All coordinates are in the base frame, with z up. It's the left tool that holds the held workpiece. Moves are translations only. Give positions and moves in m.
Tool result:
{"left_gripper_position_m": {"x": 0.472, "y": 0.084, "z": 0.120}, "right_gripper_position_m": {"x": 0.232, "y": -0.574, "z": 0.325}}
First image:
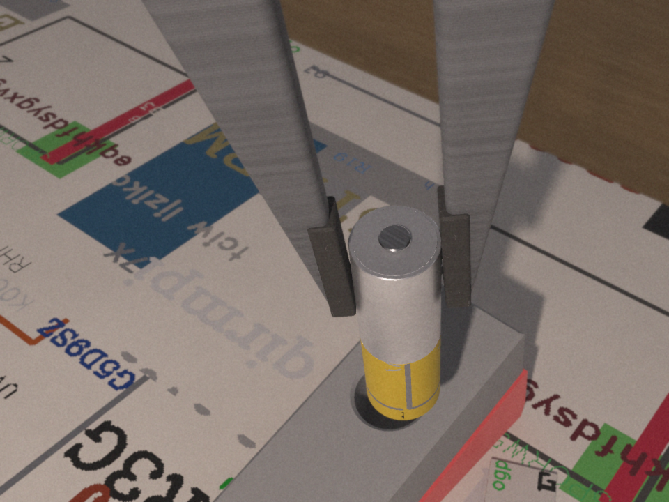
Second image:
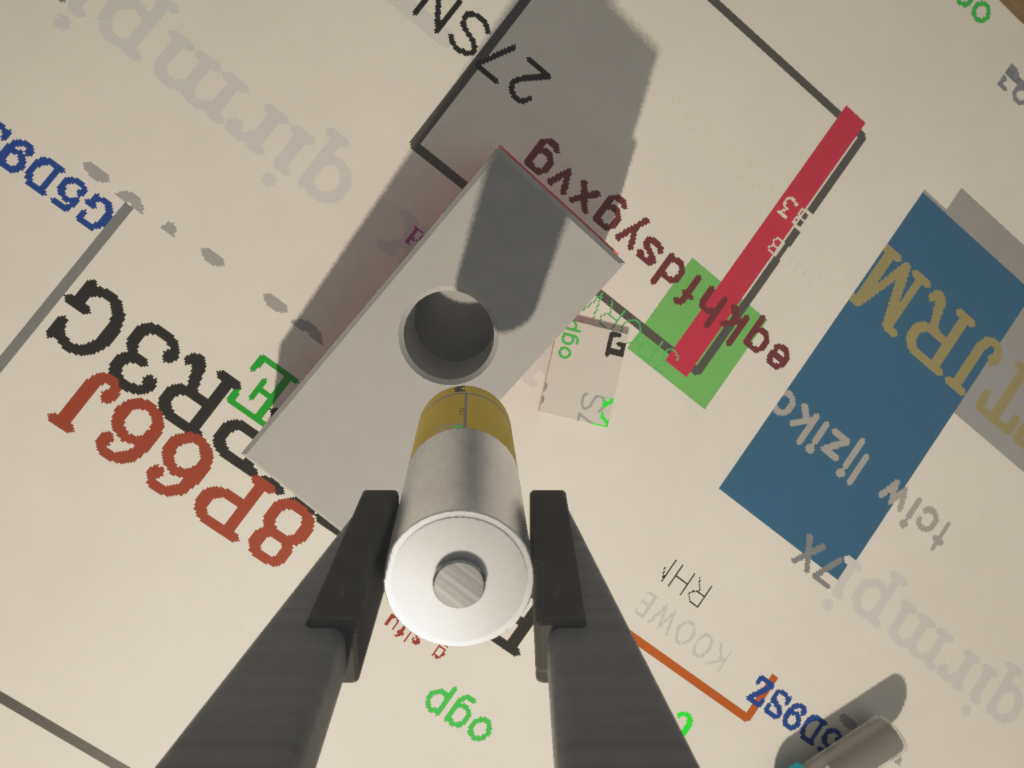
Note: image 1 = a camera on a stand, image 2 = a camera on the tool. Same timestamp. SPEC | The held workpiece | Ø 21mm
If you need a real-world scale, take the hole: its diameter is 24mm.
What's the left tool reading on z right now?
0.120 m
